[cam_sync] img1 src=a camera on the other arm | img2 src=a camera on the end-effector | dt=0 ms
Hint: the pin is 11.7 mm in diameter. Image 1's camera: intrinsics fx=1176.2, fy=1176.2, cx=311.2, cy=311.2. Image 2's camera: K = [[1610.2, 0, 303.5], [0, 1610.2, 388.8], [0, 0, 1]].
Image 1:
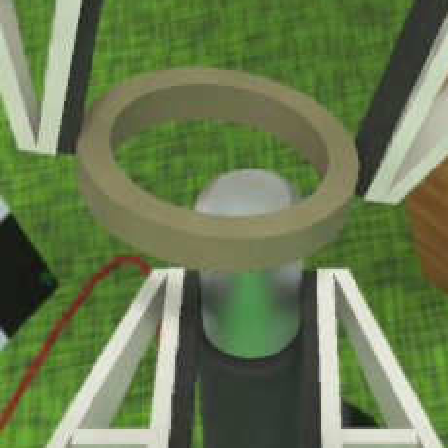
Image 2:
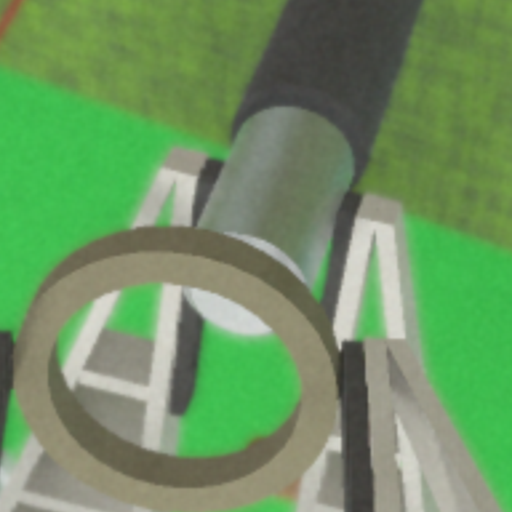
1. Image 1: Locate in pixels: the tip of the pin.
(249, 198)
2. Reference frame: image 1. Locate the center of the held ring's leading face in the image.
(216, 181)
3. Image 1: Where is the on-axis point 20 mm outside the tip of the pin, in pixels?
(247, 49)
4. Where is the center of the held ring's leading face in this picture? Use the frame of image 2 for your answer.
(181, 360)
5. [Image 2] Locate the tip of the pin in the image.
(238, 297)
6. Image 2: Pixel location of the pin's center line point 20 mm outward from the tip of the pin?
(173, 460)
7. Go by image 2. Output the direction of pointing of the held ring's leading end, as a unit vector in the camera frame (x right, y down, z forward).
[0.08, -0.60, 0.79]
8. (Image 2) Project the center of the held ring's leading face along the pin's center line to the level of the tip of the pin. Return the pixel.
(200, 315)
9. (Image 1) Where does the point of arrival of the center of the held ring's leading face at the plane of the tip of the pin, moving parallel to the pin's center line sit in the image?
(217, 221)
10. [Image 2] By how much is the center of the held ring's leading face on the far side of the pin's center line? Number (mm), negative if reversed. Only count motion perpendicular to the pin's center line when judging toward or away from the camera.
+3.9
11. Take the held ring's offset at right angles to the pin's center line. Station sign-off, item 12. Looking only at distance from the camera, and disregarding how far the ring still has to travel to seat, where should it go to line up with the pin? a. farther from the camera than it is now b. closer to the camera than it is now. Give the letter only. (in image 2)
b
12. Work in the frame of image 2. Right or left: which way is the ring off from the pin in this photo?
It's off to the left.
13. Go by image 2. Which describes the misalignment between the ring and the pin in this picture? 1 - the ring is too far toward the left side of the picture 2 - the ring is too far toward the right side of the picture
1
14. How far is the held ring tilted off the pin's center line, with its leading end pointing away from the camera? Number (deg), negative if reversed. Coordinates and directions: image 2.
+9.6
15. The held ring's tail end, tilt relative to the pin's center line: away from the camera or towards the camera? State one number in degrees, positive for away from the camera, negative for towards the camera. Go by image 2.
-9.6
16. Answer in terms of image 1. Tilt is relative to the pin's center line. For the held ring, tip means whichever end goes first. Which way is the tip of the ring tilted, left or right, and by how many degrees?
Left, 7.7 degrees
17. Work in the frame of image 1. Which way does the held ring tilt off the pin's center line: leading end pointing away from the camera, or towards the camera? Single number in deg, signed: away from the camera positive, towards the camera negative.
-8.0
